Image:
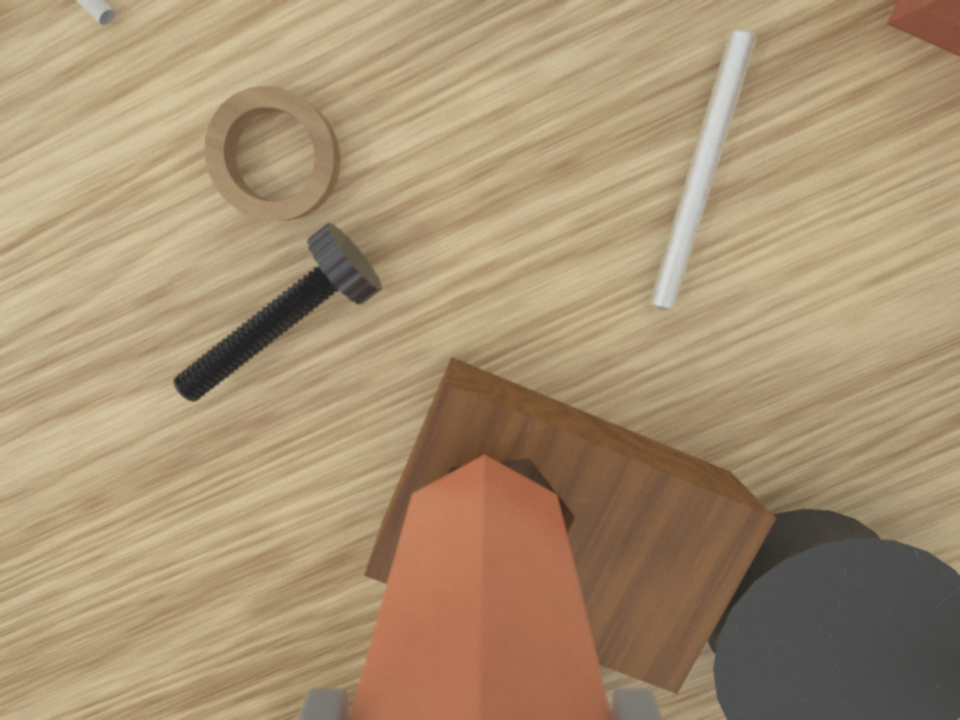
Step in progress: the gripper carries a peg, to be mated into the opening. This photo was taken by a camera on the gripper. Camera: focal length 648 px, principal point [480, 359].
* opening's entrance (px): [498, 525]
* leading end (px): [484, 532]
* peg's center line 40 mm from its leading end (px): [482, 659]
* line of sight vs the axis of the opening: 27 degrees
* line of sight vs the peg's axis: 27 degrees
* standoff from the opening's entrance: 0.0091 m
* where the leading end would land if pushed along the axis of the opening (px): [484, 513]
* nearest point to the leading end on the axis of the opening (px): [499, 546]
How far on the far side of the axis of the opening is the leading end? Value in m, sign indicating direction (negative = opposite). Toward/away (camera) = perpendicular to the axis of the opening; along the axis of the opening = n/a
-0.0031
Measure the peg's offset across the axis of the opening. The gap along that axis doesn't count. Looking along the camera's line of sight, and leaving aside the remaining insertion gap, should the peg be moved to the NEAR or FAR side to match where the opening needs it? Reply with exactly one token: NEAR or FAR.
FAR
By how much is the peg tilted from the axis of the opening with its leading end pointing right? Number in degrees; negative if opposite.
0
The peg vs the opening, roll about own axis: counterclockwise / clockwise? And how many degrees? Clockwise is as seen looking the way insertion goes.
counterclockwise, 23 degrees
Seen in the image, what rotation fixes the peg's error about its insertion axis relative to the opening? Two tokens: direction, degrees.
clockwise 23
